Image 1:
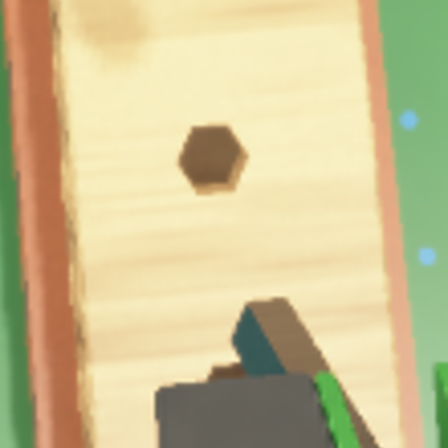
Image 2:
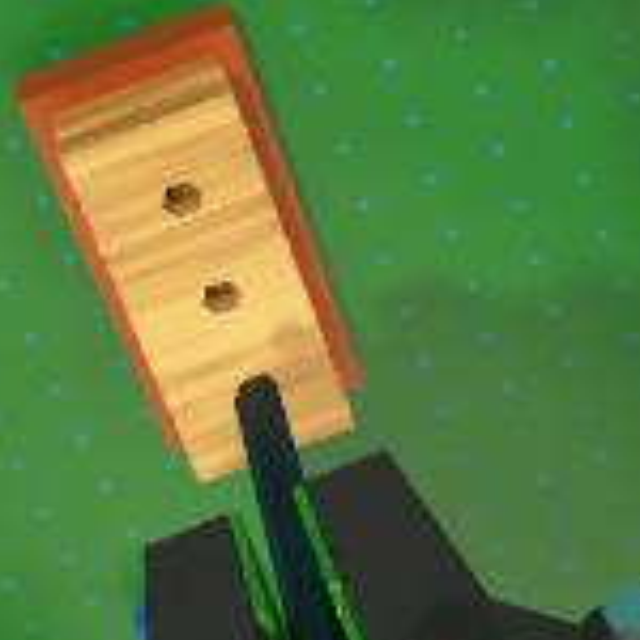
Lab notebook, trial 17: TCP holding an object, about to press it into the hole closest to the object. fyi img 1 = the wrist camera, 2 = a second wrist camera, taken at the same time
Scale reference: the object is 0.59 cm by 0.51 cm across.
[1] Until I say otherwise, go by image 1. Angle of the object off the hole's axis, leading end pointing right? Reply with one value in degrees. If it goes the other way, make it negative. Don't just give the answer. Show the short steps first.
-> Leading end at (268, 334)
10 mm back along its center line: (302, 393)
If it were straight, that would be at (295, 379)
The difference has a component of 5.9 px right
At about 14.67 px/mm, that's 5.9 / 14.67 = 0.4 mm
Its rear end leans asin(0.4 / 10) = 2° that way, so its leading end points left
Answer: -2

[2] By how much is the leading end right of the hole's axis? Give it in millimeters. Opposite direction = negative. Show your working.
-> Leading end at (268, 334), hole at (212, 159)
Gap along the axis ≈ 24.9 mm
Pushed straight in, it lands at (211, 241)
Its miss has a component of 3.0 px left
Scale that way ≈ 11.94 px/mm
Offset = 3.0 / 11.94 = 0.3 mm
Answer: -0.3

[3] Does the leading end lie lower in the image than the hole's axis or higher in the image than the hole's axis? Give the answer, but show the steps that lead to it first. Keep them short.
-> Leading end at (268, 334), hole at (212, 159)
Gap along the axis ≈ 24.9 mm
Pushed straight in, it lands at (211, 241)
Its miss has a component of 82.5 px down in the image
Scale that way ≈ 12.98 px/mm
Offset = 82.5 / 12.98 = 6.4 mm
Answer: lower

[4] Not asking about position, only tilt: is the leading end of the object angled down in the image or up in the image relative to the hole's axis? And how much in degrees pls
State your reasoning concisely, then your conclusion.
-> Leading end at (268, 334)
10 mm back along its center line: (302, 393)
If it were straight, that would be at (295, 379)
The difference has a component of 14.2 px down in the image
At about 16.24 px/mm, that's 14.2 / 16.24 = 0.9 mm
Its rear end leans asin(0.9 / 10) = 5° that way, so its leading end points up in the image
Answer: up, 5°
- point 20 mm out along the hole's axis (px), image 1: (256, 221)
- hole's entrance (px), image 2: (222, 297)
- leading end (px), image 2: (255, 394)
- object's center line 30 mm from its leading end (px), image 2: (309, 599)
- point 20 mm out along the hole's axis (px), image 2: (255, 403)
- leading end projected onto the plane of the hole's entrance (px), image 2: (213, 262)
